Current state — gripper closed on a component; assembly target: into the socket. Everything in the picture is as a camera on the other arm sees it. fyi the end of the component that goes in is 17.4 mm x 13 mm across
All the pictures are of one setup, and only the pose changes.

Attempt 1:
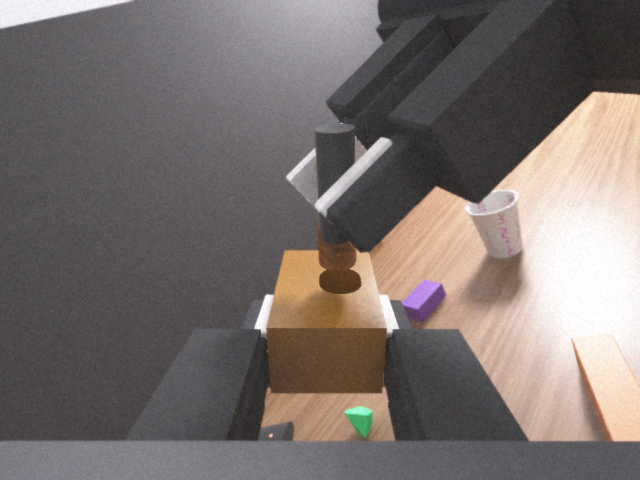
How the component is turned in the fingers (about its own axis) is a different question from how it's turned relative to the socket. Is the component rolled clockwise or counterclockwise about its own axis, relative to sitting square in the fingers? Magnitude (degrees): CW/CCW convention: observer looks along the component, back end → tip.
Clockwise, 25°
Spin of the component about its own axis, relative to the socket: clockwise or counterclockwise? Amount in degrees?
Clockwise, 5°
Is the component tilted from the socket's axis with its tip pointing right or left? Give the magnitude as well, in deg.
Right, 2°
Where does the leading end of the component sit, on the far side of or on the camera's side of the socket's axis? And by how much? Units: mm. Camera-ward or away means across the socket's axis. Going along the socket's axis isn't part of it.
Camera's side, 2.8 mm

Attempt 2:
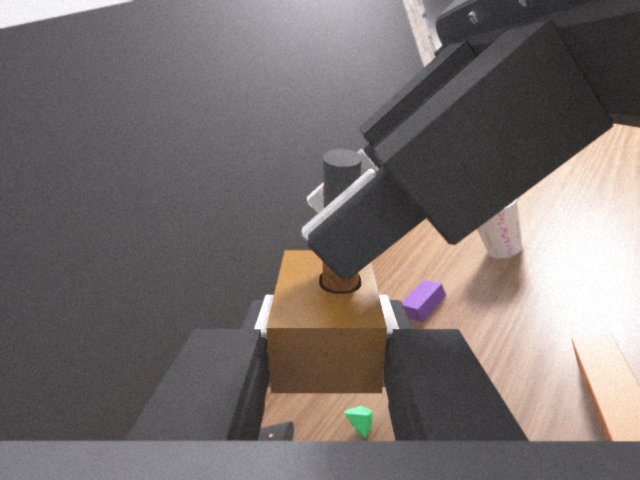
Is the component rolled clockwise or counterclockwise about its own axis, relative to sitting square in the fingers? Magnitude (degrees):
0°
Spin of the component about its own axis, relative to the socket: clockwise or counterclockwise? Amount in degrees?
0°
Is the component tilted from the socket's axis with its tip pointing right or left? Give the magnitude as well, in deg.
0°
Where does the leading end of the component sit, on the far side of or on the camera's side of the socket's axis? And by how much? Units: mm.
0.0 mm

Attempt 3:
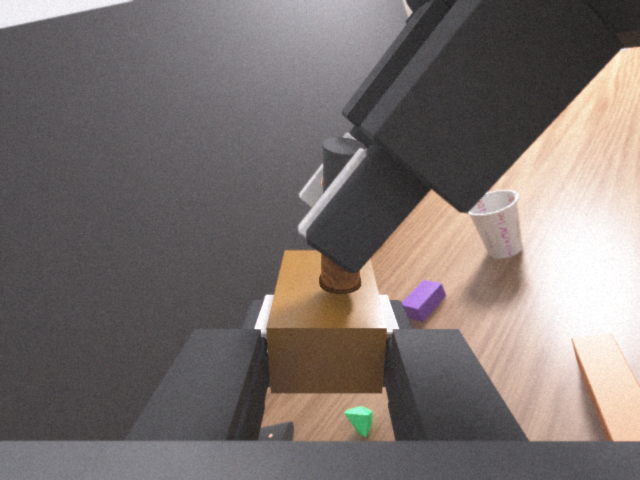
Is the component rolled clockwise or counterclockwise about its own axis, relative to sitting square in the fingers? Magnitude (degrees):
0°
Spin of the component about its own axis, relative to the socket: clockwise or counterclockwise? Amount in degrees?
Counterclockwise, 3°
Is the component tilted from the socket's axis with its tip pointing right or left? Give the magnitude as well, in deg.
Left, 1°
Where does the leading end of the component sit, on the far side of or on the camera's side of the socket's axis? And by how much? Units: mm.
Camera's side, 7.3 mm
